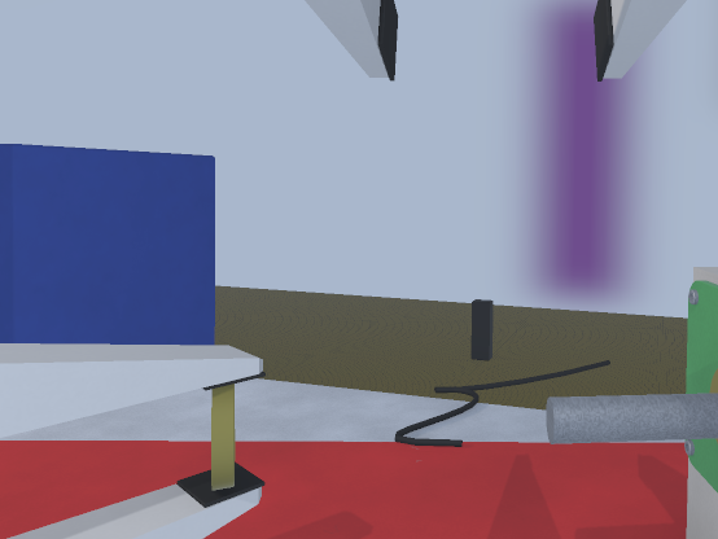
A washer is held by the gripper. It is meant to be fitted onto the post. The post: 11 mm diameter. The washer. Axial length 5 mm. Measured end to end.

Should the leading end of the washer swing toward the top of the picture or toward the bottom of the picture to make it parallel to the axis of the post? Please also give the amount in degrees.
7° down

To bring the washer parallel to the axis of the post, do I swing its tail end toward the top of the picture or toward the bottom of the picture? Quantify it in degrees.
7° up

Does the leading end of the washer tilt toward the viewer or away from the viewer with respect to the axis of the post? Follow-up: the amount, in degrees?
16° away

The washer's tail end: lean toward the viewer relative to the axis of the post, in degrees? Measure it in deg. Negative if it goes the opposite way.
16

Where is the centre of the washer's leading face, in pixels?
(234, 428)

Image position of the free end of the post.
(550, 420)

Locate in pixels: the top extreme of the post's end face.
(548, 397)

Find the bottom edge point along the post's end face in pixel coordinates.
(551, 444)

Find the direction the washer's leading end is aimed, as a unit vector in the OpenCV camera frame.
[0.91, 0.00, 0.41]

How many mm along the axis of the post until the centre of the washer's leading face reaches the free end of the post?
76 mm

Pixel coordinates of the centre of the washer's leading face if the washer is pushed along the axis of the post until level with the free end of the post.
(549, 419)

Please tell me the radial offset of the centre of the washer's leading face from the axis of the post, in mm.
1
